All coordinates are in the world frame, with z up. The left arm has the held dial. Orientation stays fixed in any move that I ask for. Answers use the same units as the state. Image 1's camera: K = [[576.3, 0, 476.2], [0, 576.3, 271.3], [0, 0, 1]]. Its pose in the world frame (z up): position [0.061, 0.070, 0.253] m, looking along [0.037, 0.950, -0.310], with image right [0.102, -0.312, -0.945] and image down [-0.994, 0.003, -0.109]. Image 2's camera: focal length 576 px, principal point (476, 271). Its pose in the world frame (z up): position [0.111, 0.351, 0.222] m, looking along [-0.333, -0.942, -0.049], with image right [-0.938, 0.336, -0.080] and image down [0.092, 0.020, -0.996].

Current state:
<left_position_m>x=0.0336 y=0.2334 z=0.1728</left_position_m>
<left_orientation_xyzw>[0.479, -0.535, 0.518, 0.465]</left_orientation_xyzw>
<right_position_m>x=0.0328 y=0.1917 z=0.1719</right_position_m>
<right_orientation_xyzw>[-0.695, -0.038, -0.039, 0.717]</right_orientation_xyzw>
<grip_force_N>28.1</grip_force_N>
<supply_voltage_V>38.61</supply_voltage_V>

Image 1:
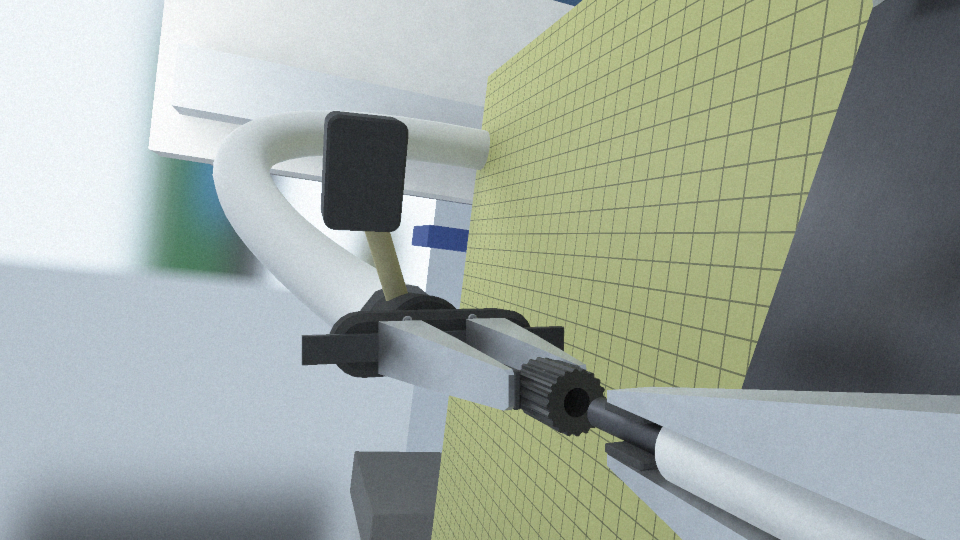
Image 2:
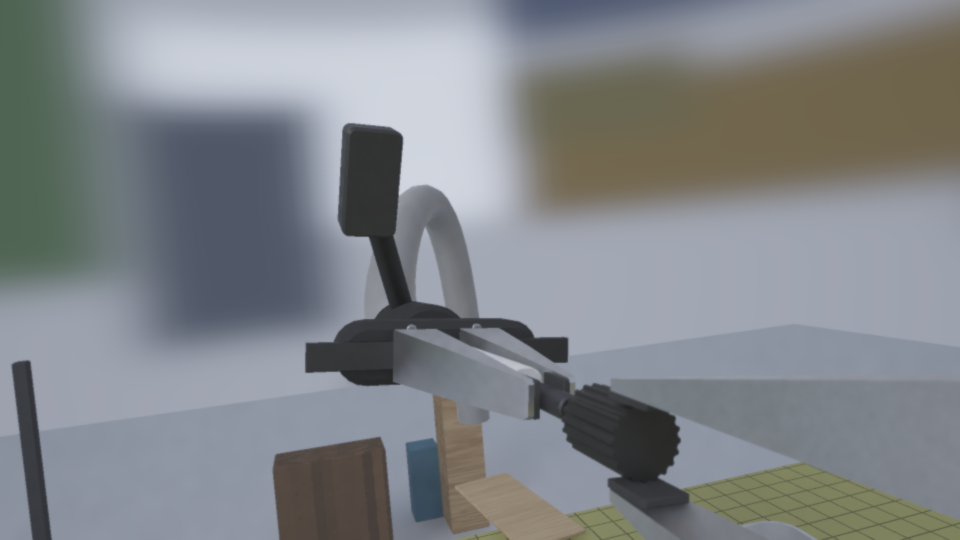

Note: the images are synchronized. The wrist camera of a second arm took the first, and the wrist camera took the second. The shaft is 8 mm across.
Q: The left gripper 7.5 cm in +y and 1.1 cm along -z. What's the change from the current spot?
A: x=0.0000 y=0.0750 z=-0.0110
